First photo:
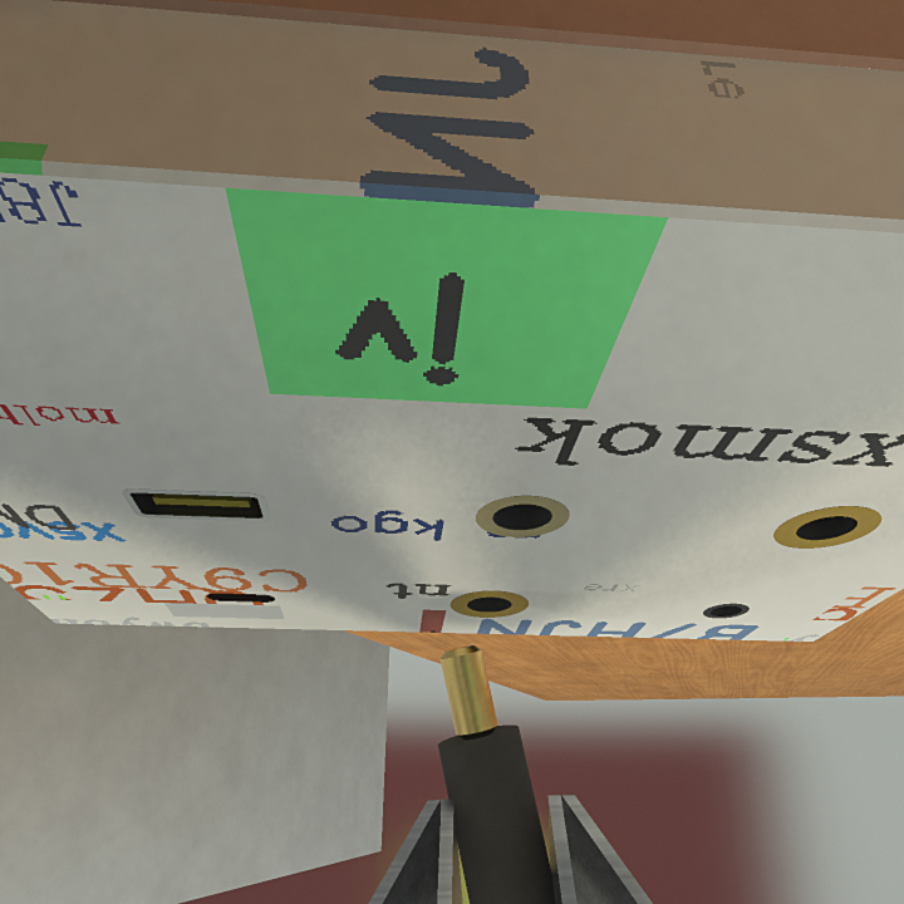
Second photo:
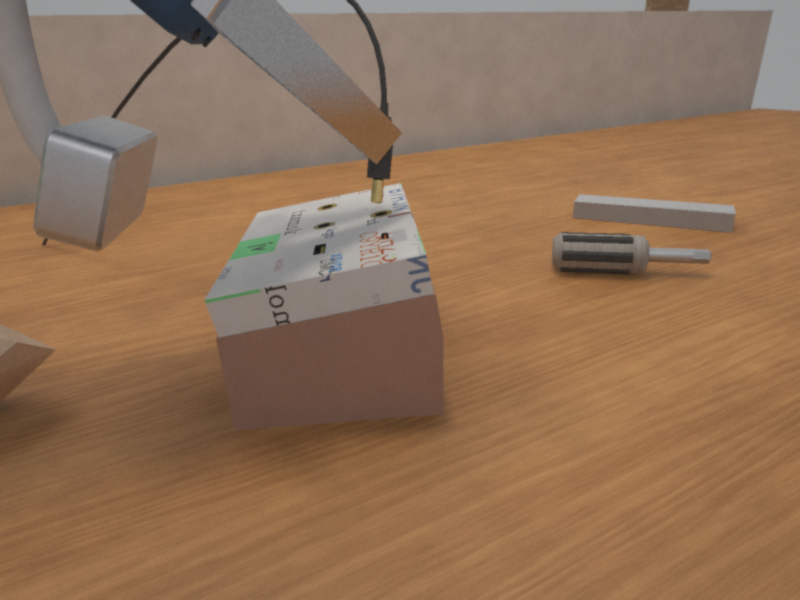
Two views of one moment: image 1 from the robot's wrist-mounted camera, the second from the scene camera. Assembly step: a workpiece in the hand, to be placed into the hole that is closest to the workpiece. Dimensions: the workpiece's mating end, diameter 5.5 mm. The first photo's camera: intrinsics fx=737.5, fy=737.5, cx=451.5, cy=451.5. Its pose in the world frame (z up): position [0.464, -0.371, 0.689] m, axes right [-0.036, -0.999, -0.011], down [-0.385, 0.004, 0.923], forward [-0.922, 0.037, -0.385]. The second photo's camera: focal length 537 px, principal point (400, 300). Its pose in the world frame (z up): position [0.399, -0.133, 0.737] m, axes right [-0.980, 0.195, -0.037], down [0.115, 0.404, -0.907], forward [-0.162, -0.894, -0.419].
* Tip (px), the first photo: (459, 648)
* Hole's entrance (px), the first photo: (489, 604)
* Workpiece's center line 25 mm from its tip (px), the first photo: (503, 854)
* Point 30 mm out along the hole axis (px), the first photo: (496, 855)
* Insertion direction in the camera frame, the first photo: [0.00, -0.86, 0.52]
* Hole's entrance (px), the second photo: (381, 213)
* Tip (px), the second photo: (376, 203)
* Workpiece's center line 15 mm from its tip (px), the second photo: (379, 169)
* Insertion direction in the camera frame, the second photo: [0.18, 0.89, 0.42]
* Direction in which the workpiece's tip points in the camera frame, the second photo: [-0.09, 0.98, 0.18]
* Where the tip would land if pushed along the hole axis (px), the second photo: (379, 216)
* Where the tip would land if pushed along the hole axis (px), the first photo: (459, 600)
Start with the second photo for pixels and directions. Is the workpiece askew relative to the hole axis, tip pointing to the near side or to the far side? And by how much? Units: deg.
Near side, 14°
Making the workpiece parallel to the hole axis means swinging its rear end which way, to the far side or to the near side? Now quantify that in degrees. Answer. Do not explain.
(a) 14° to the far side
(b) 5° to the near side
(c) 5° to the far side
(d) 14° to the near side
d
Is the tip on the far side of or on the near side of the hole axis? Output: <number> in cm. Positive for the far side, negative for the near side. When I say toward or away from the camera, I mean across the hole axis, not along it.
-0.42
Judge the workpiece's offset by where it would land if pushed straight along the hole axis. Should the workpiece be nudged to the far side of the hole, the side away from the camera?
Yes
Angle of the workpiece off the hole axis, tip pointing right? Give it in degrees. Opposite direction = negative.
-17
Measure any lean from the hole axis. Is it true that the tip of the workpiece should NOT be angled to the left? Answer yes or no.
yes
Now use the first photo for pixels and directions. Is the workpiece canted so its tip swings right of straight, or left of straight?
Left
